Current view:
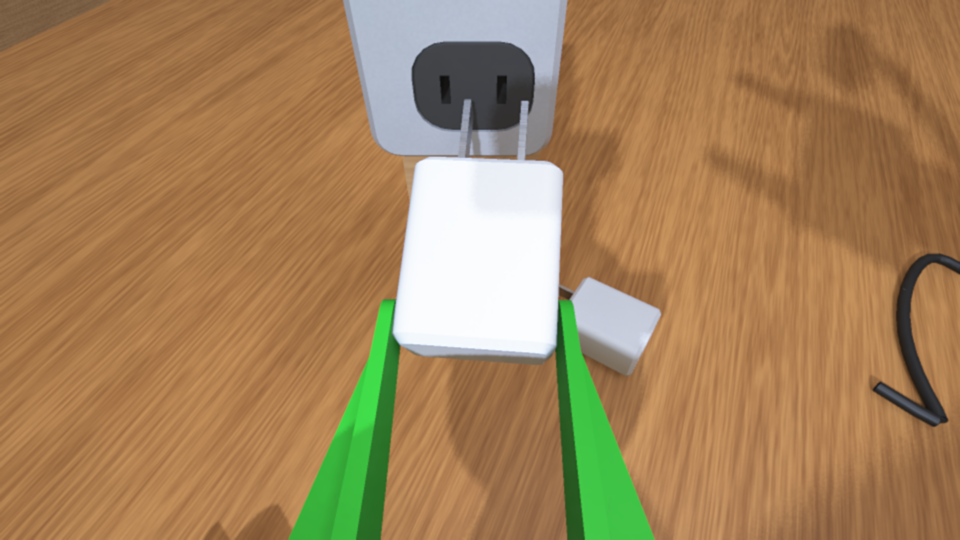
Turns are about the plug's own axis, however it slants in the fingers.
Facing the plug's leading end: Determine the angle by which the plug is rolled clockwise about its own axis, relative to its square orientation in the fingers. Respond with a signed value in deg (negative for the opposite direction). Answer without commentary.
3
